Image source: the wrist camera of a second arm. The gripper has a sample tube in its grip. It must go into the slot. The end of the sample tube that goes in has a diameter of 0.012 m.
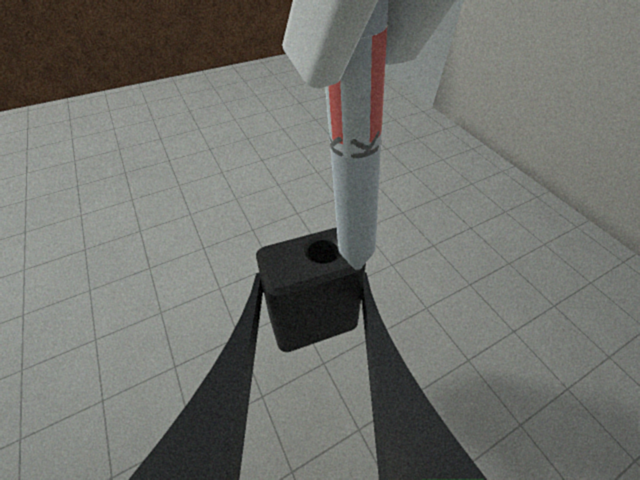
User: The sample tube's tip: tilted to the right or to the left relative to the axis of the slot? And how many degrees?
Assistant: 4° right
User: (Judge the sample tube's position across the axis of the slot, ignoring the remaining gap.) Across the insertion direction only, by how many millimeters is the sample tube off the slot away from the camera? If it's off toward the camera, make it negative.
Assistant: -15.2 mm
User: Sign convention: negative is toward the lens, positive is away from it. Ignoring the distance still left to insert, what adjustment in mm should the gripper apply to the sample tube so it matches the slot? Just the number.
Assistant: 15.2
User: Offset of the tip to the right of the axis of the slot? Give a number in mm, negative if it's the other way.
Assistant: 12.9
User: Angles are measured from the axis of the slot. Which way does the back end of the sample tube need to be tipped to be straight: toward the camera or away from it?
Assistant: The back end needs to be tipped away from the camera.
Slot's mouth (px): [323, 249]
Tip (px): [357, 266]
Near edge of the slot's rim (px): [322, 261]
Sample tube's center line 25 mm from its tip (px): [356, 215]
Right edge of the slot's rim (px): [339, 250]
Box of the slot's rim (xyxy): [307, 237, 339, 261]
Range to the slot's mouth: 13.5 cm
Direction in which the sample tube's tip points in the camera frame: [0.09, 0.66, 0.74]
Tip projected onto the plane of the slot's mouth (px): [355, 281]
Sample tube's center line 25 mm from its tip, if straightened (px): [363, 211]
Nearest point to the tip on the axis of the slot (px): [323, 233]
